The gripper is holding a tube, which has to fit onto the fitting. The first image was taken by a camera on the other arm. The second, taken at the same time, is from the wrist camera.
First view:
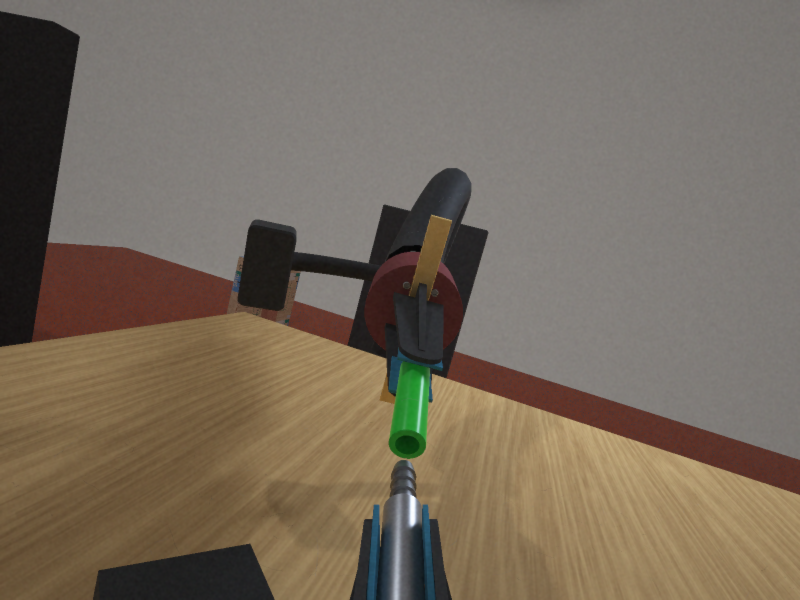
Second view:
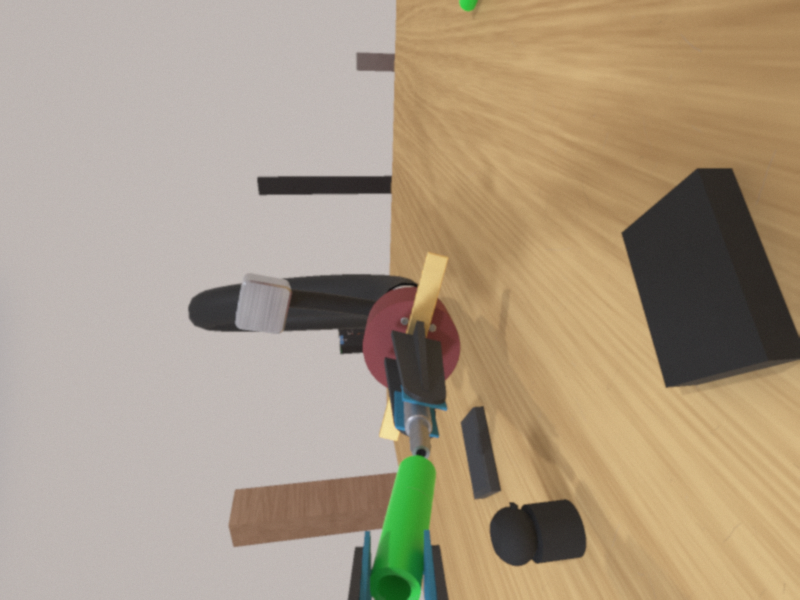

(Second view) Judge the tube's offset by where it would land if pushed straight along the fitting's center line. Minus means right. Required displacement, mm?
-2.1 mm
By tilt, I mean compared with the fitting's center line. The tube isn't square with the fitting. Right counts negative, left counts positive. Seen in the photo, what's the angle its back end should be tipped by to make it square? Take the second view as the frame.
-10°
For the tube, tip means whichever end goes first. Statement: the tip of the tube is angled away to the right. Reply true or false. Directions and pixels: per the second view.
true
